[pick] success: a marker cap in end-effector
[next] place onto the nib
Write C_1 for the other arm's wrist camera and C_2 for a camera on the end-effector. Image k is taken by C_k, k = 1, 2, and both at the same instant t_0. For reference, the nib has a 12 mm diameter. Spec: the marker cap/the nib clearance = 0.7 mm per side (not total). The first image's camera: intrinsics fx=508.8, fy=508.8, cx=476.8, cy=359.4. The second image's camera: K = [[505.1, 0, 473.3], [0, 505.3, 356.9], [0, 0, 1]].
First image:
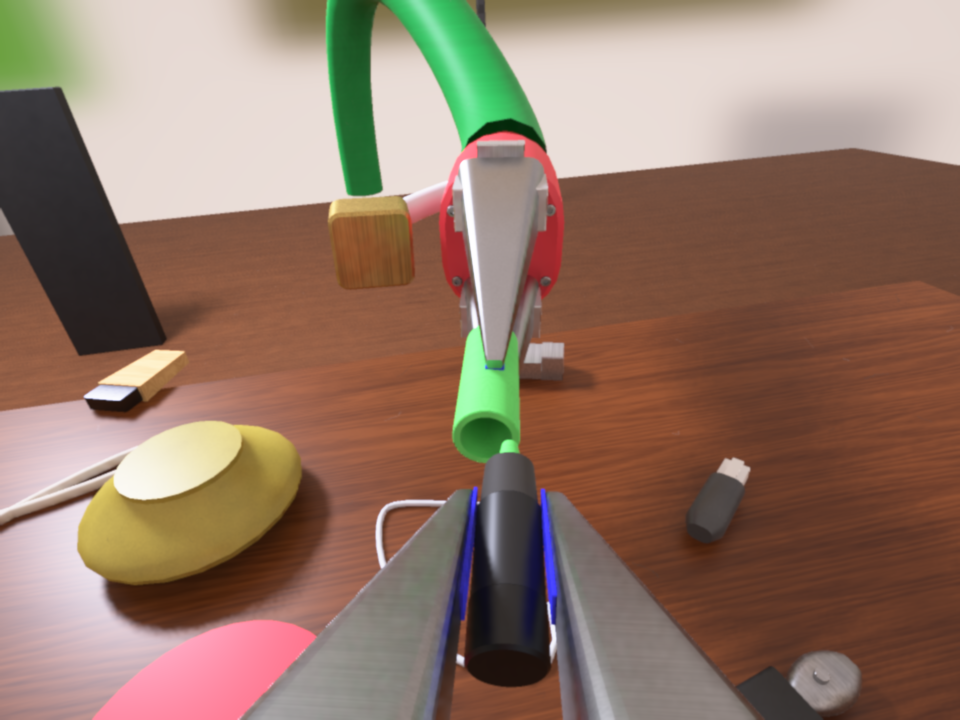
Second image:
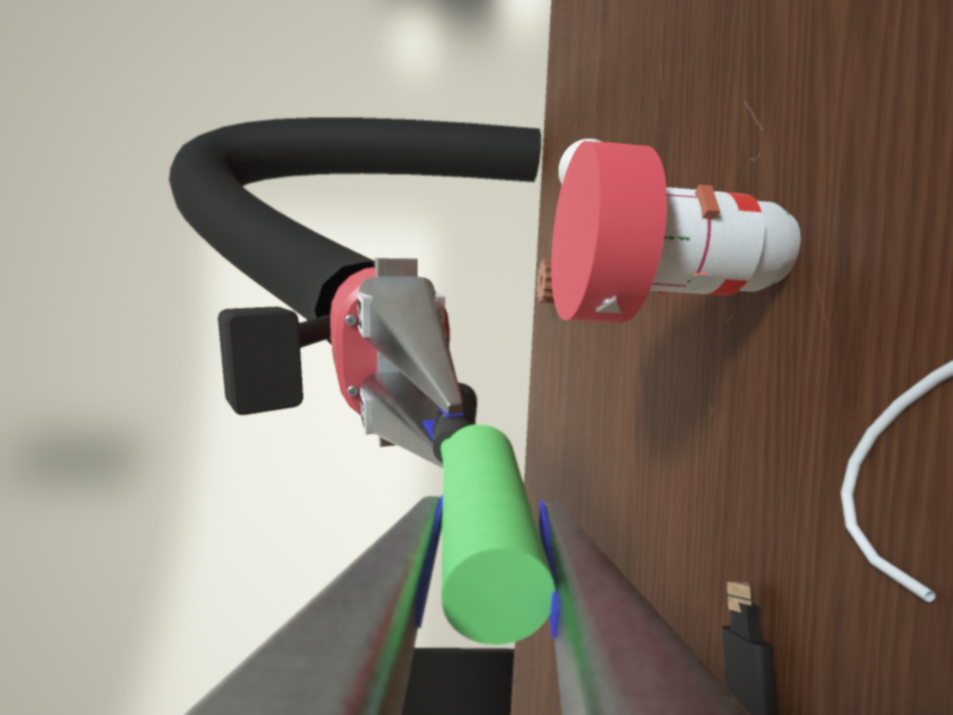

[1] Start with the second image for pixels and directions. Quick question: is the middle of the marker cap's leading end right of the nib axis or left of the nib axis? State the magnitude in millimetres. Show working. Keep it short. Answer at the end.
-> Leading end at [478, 457], nib at [449, 460]
Gap along the axis ≈ 10.2 mm
Pushed straight on, it lands at [479, 440]
Its miss has a component of 27.5 px right
Scale that way ≈ 3.75 px/mm
Offset = 27.5 / 3.75 = 7.3 mm
Final answer: right, 7.3 mm
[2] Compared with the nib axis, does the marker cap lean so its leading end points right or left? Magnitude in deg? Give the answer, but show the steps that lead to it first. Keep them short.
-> Leading end at [478, 457]
30 mm back along its center line: [488, 527]
If it were straight, that would be at [477, 528]
The difference has a component of 11.4 px right
At about 5.32 px/mm, that's 11.4 / 5.32 = 2.1 mm
Its rear end leans asin(2.1 / 30) = 4° that way, so its leading end points left
Final answer: left, 4 deg
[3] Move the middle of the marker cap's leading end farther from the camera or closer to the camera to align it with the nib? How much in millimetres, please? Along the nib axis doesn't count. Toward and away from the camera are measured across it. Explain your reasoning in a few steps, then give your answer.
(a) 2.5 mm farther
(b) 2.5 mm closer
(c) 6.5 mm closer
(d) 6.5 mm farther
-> The second image: leading end at [478, 457], nib at [449, 460]
The first image: leading end at [486, 438], nib at [509, 445]
Let g be the gap along the axis, d the offset away from the second image's camera, and s the offset to the right in the second image
s ≈ 7.3 mm
In the second image it looks -1.6 mm out along the axis: 0.45 g + 0.89 d - 0.05 s = -1.6
In the first image it looks 1.7 mm out along the axis: 0.7 g + 0.04 d - 0.71 s = 1.7
Solving: g = 10.2 mm, d = -6.5 mm
Final answer: d
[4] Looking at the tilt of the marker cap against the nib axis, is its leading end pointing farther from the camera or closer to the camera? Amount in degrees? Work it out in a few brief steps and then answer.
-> Leading end at [478, 457]
30 mm back along its center line: [488, 527]
If it were straight, that would be at [477, 528]
The difference has a component of 1.2 px closer to the camera
At about 4.69 px/mm, that's 1.2 / 4.69 = 0.3 mm
Its rear end leans asin(0.3 / 30) = 1° that way, so its leading end points farther from the camera
Final answer: farther, 1 deg
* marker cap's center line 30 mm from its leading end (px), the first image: [490, 374]
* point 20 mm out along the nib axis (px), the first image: [510, 391]
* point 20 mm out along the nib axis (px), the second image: [444, 499]
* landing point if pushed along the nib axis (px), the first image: [484, 468]
